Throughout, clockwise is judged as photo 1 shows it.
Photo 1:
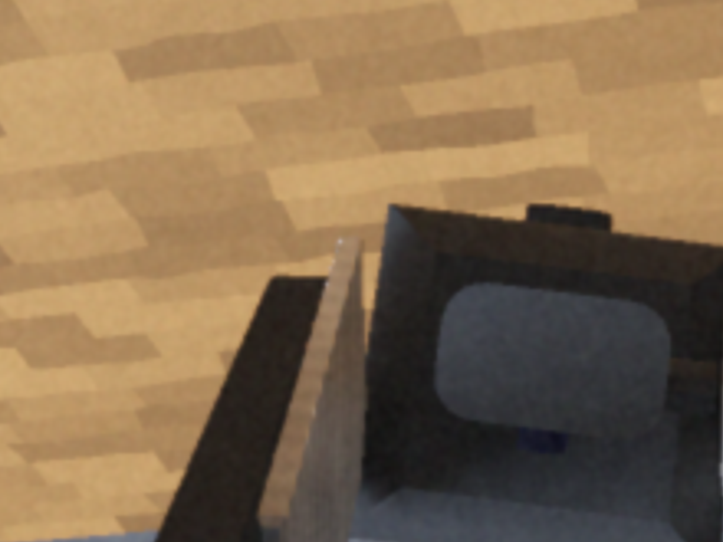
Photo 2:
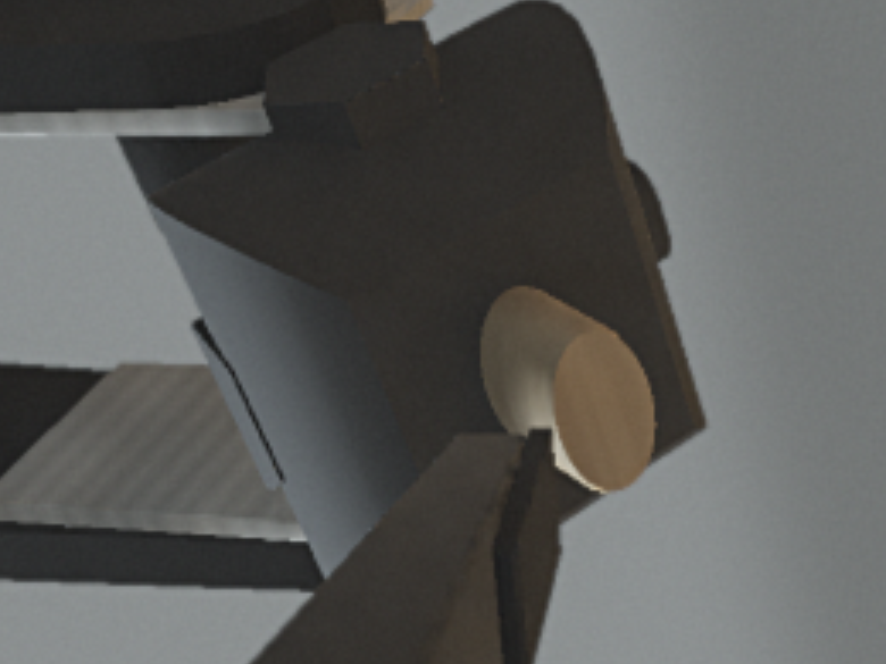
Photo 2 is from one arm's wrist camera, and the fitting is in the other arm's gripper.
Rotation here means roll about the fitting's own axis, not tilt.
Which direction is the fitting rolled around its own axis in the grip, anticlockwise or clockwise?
clockwise
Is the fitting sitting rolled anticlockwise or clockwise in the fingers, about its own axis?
clockwise
